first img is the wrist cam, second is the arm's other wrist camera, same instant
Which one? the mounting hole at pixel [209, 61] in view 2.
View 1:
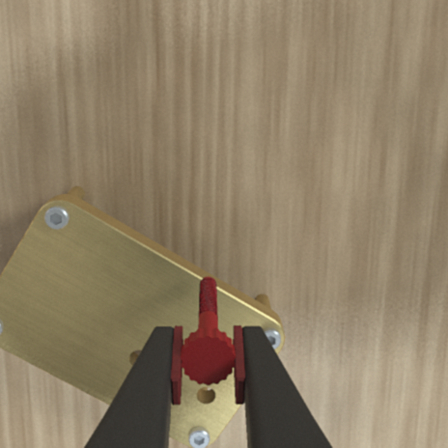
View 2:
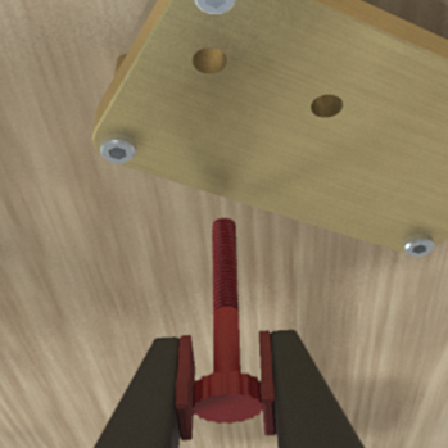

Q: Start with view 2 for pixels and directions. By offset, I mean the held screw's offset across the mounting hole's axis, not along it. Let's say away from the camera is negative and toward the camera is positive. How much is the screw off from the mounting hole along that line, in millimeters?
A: -39.4 mm
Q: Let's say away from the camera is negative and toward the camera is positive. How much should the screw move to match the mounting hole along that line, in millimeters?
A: +39.4 mm
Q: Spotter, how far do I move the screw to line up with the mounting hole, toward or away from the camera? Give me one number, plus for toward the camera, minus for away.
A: +39.4 mm
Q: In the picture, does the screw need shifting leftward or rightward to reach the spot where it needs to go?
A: It needs shifting leftward.
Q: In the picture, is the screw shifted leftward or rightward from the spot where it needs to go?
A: It's shifted rightward.
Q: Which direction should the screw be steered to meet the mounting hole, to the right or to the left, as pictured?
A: It should be steered to the left.
